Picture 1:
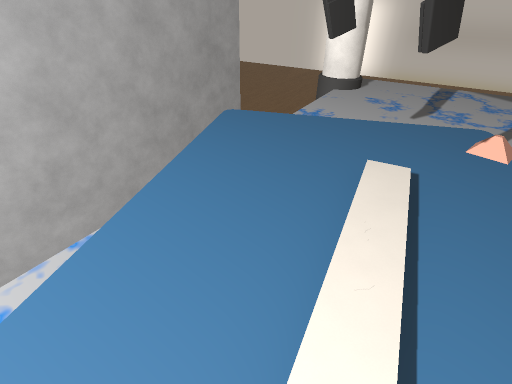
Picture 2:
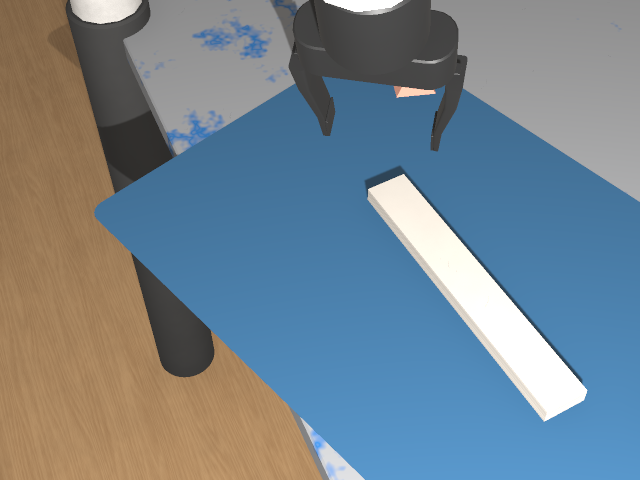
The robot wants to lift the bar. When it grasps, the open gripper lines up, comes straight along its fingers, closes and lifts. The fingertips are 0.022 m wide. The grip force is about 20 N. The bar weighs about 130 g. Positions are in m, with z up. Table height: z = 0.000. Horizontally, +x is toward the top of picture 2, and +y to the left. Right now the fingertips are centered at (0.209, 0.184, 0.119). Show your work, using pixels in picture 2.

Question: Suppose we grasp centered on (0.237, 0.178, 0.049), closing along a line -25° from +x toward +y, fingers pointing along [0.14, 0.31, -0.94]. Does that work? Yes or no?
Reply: Open fingertips: (367, 198) and (402, 137)
Their height above the table: 0.049 m
Way in: clear.
Between the pads: nothing. They close 0.032 m short of it.
Answer: No
